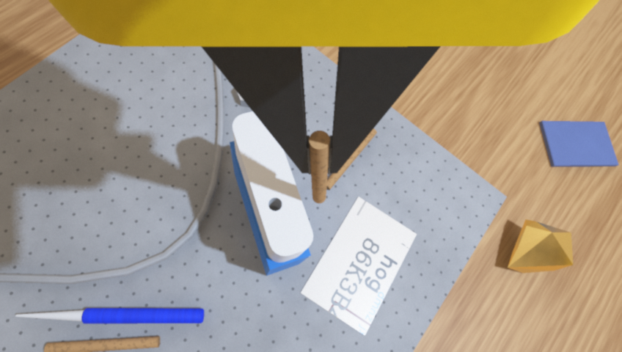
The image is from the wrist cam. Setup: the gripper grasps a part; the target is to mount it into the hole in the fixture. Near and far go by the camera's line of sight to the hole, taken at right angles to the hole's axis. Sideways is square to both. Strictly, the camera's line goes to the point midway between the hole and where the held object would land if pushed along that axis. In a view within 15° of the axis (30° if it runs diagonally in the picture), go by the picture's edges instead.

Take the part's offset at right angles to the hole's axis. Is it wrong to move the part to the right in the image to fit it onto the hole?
Yes
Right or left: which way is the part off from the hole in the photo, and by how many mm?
Right, 18 mm
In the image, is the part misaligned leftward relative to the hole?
No
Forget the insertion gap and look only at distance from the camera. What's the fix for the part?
Move it toward the camera.
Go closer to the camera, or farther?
Closer.
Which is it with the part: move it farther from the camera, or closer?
Move it closer to the camera, 11 mm.
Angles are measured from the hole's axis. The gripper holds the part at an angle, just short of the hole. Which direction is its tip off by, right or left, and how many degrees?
Right, 9 degrees
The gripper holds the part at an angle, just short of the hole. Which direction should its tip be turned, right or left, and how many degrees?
Left, 9 degrees
